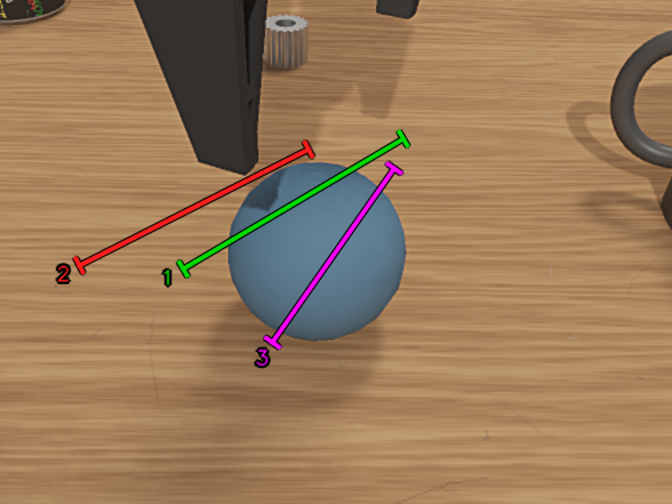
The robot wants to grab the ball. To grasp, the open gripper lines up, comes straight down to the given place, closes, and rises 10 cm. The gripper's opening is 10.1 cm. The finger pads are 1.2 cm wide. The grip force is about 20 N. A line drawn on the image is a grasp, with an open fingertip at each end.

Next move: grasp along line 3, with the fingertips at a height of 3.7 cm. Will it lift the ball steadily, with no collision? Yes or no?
Yes
